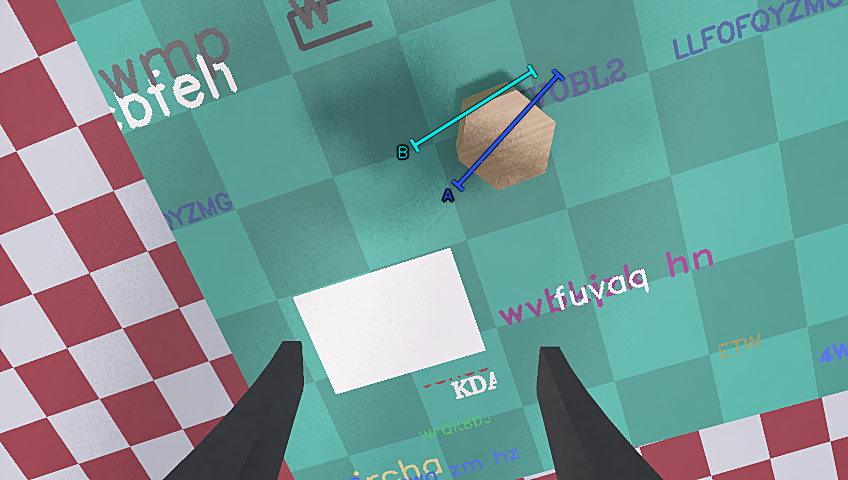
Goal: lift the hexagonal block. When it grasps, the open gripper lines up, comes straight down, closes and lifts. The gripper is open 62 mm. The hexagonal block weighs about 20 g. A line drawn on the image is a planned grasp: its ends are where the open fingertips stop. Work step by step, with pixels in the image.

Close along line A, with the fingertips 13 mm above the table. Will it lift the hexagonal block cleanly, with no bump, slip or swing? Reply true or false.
Open fingertips: (457, 185) and (558, 74)
Way in: clear.
The fingers overlap it by 18 mm from their tips.
Width at the pads: 35 mm
Once gripped, the pads press on it head-on.
Weight: about 20 g
Center of mass: (502, 134), 1 mm horizontally from the middle of where it's gripped
The pads can hold that.
Answer: true
